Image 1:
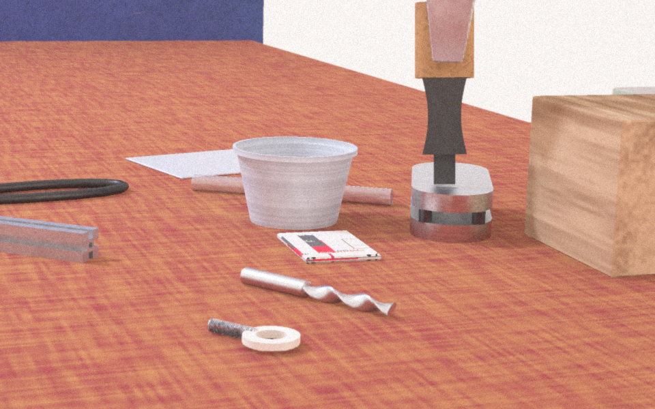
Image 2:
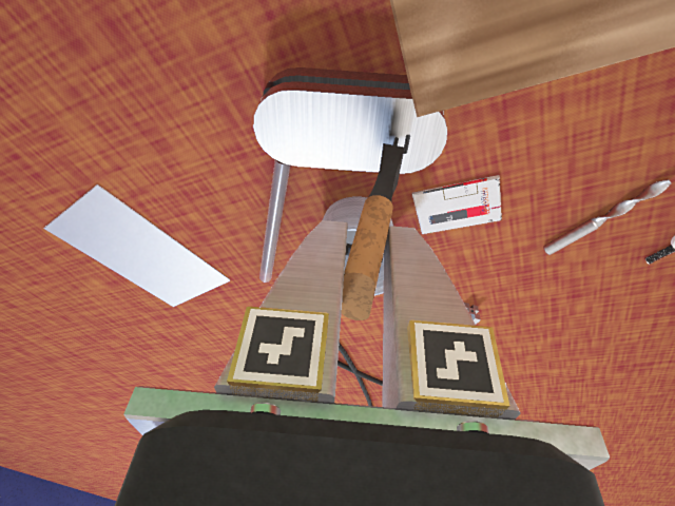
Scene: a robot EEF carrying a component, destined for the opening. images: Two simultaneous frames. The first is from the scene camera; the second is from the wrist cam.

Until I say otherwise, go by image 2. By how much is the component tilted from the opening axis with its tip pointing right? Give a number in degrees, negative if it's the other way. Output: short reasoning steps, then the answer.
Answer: Tip at [395, 146]
50 mm back along its center line: [369, 247]
If it were straight, that would be at [400, 246]
The difference has a component of 30.7 px left
At about 3.53 px/mm, that's 30.7 / 3.53 = 8.7 mm
Its tail end leans asin(8.7 / 50) = 10° that way, so its tip points right
So: 10
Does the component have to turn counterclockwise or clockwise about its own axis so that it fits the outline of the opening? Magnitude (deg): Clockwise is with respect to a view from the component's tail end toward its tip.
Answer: 0°
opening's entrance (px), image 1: [447, 187]
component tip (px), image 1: [444, 184]
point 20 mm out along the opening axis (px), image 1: [449, 134]
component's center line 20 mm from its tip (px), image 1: [444, 131]
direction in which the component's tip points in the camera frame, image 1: [0.00, 1.00, 0.03]
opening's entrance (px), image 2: [406, 144]
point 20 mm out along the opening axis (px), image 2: [409, 178]
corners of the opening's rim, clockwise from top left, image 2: [406, 134], [411, 134], [407, 154], [402, 153]
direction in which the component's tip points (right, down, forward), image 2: [0.24, -0.74, 0.63]
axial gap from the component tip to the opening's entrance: 0.4 mm
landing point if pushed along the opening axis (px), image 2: [395, 145]
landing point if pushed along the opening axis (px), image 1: [444, 185]
